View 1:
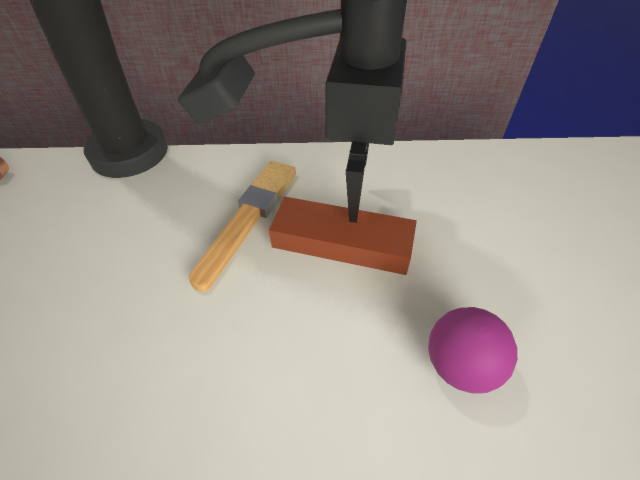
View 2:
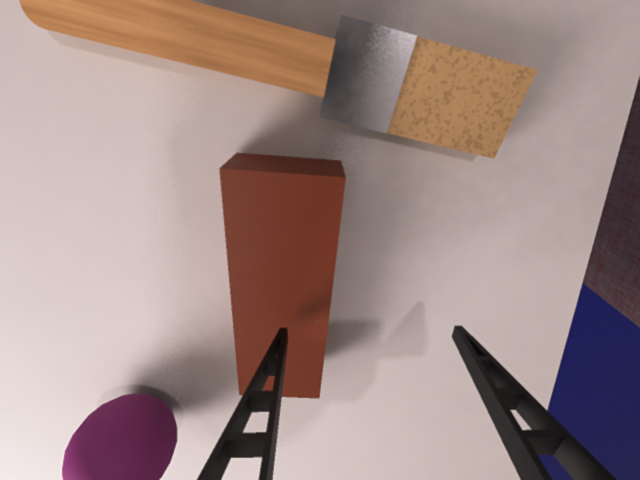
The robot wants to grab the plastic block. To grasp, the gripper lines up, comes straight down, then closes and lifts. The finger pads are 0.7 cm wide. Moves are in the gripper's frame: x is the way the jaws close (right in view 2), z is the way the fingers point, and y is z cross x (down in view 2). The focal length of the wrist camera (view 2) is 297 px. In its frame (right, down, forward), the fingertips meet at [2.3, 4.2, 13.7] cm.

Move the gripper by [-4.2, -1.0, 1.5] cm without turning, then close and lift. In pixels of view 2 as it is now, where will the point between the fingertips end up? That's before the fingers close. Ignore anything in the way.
[282, 294]

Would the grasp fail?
No.

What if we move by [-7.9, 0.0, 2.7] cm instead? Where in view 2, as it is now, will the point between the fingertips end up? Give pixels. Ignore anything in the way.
[216, 295]

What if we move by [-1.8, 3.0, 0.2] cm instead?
[331, 371]

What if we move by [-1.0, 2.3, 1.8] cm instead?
[344, 338]

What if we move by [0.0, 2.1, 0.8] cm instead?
[365, 350]

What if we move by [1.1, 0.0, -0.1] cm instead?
[394, 333]

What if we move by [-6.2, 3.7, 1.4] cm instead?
[250, 362]

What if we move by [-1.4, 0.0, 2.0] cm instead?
[337, 303]
